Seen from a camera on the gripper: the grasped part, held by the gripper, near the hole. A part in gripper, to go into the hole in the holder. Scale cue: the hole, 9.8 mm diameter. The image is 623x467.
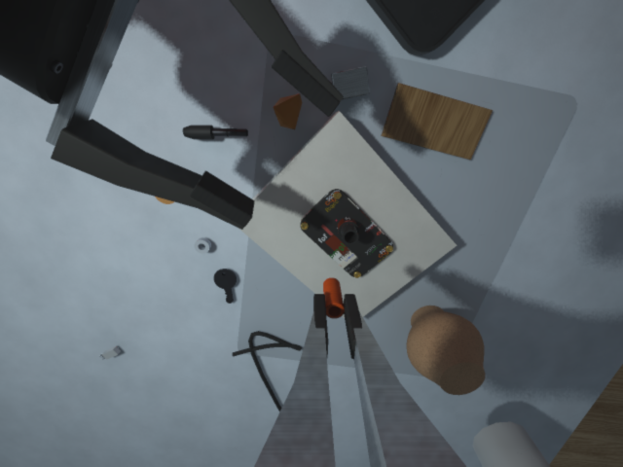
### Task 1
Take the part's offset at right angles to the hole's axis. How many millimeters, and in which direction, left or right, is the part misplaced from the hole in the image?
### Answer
18.7 mm, left
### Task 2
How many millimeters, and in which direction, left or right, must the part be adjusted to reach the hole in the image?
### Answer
18.7 mm, right
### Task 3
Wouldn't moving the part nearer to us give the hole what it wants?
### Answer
No
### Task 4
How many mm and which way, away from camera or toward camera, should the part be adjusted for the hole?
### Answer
6.2 mm away from the camera.
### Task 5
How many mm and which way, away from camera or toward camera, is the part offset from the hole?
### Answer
6.2 mm toward the camera.
